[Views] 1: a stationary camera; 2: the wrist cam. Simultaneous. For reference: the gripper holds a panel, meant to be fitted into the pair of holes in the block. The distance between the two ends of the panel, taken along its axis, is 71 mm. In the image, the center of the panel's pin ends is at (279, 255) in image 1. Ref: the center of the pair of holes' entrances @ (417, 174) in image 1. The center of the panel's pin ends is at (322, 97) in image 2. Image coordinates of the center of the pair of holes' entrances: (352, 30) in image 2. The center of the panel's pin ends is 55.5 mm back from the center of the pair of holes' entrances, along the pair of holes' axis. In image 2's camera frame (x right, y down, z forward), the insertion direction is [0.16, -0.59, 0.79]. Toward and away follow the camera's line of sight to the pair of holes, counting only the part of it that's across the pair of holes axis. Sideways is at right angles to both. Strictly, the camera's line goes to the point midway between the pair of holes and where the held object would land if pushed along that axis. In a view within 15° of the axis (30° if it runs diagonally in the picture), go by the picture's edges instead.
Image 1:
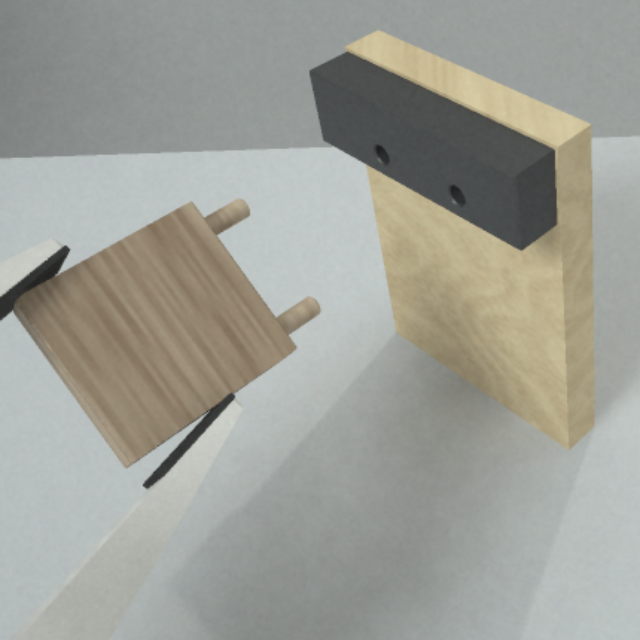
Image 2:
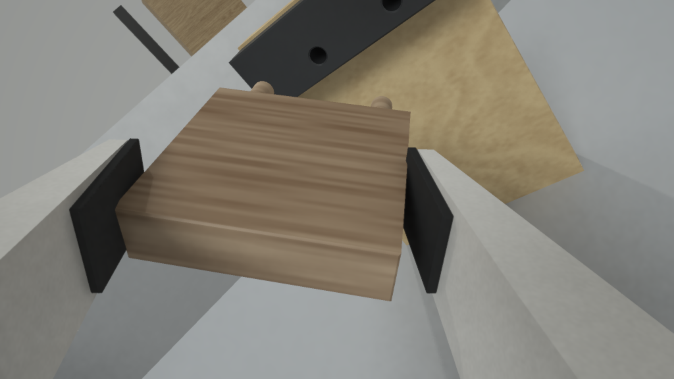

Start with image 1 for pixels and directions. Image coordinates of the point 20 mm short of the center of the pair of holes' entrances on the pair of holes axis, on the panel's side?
(373, 202)
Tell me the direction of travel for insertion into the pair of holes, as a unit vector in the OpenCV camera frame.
[0.67, -0.48, 0.57]
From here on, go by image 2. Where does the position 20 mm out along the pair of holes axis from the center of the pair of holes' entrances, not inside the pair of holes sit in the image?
(345, 47)
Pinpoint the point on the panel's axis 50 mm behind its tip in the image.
(281, 191)
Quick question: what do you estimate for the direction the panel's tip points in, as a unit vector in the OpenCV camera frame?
[0.16, -0.59, 0.79]
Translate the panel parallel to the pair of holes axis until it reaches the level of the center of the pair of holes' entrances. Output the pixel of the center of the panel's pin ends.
(347, 40)
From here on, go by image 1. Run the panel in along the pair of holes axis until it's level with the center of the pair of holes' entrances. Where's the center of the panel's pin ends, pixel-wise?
(410, 174)
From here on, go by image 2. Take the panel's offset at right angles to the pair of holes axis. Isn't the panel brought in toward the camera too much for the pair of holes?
No
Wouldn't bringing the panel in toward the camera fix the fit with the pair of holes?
Yes
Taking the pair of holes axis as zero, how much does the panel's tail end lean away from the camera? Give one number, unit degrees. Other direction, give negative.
0
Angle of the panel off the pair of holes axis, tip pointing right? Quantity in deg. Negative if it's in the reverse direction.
0
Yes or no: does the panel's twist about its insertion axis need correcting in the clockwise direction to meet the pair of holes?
No
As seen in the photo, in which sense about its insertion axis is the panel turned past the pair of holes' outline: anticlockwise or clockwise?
clockwise
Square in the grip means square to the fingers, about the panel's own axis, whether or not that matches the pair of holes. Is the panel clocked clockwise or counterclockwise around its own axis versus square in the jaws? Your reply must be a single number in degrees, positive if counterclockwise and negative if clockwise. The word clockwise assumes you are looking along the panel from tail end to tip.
1
